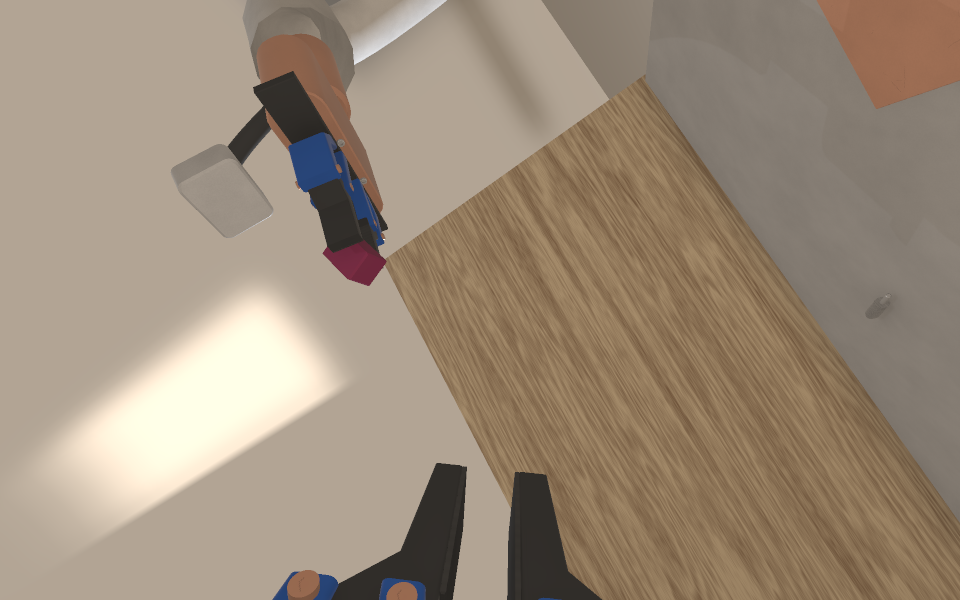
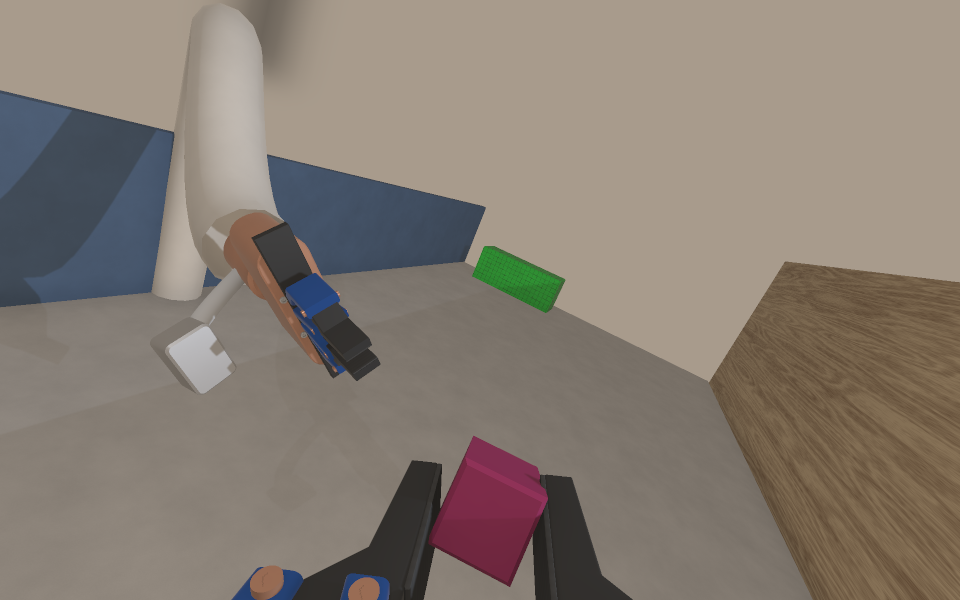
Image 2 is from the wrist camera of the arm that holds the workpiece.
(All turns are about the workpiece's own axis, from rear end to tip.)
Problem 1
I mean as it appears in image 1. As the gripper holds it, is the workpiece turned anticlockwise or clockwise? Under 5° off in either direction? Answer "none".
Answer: anticlockwise
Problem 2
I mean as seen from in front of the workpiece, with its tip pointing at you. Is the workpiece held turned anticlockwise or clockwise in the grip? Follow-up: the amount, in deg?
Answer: anticlockwise, 20°
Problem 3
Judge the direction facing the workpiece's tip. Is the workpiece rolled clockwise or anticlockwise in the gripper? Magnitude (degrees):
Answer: anticlockwise, 20°
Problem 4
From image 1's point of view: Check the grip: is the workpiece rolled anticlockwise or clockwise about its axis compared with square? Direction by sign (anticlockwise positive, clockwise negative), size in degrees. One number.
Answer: 20
